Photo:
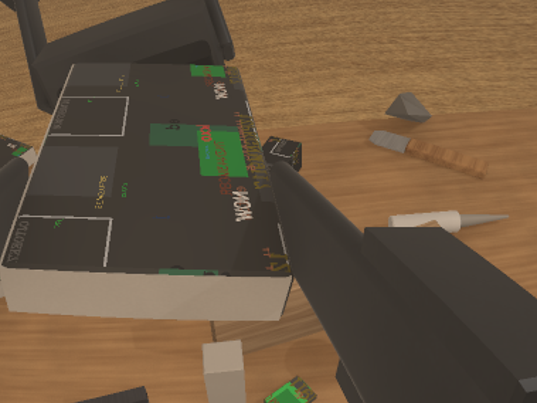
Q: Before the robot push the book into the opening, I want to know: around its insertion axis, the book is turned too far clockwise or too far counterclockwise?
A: Too far clockwise
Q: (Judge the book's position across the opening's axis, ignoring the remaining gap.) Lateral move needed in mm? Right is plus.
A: -8.8 mm
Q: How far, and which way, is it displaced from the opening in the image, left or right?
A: 8.8 mm right
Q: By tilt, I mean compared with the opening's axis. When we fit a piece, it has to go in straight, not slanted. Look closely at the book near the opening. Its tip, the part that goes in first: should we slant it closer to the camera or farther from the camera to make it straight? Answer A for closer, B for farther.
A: B
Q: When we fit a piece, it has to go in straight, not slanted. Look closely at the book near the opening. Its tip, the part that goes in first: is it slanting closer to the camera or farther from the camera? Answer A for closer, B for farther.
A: A
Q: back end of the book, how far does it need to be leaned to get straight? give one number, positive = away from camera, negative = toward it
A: -5°
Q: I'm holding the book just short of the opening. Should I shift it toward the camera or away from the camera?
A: I should shift it away from the camera.
